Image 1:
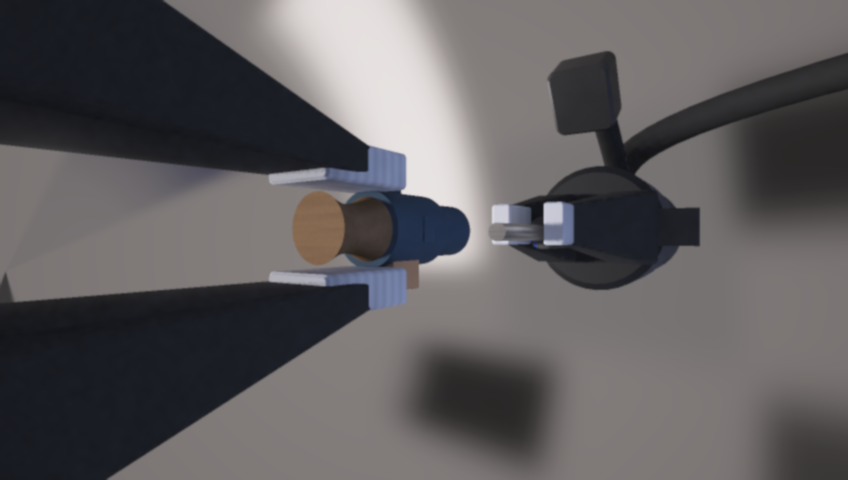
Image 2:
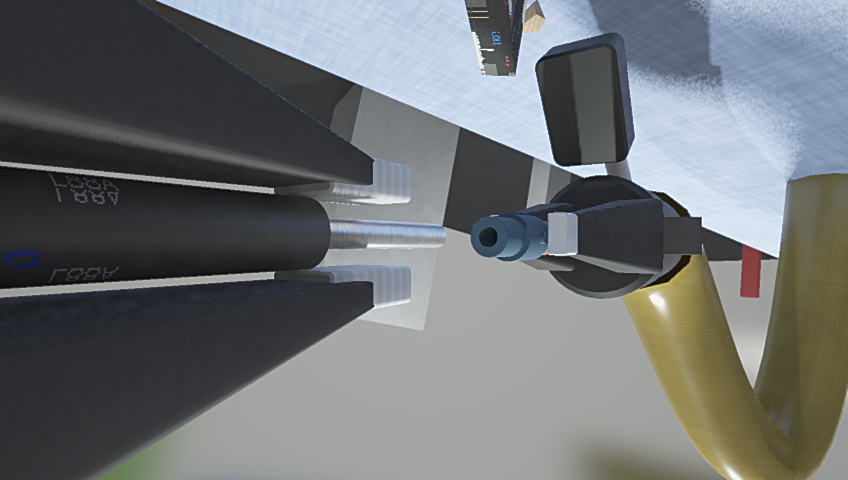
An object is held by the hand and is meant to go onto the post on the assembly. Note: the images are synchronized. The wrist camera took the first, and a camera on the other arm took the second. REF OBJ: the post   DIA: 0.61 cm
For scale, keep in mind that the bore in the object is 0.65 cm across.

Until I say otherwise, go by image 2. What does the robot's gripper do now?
It's lined up and straight, so push it straight on.
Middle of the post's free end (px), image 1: [496, 231]
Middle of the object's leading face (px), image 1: [449, 230]
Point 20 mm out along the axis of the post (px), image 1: [467, 231]
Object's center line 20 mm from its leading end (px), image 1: [405, 230]
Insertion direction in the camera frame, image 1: [0.56, -0.01, 0.83]
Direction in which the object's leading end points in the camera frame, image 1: [0.56, -0.01, 0.83]
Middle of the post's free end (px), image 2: [436, 235]
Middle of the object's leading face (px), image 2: [488, 236]
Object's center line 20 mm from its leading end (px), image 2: [514, 237]
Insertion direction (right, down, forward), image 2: [-0.56, 0.00, -0.83]
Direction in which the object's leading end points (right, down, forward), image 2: [-0.56, 0.00, -0.83]
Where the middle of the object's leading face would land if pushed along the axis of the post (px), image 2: [436, 236]
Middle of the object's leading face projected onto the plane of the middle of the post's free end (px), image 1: [496, 231]
